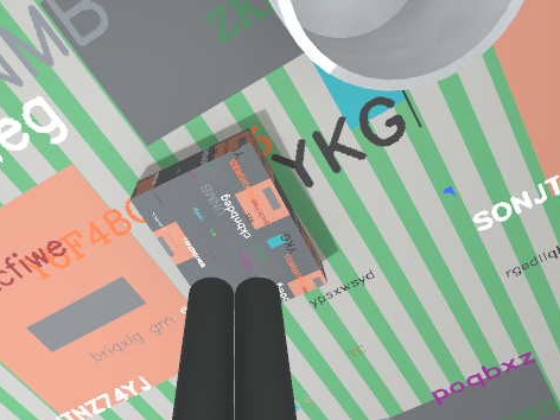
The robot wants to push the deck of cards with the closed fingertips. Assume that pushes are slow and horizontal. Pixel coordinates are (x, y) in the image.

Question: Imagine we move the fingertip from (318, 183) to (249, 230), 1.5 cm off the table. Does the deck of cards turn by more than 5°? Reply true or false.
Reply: false
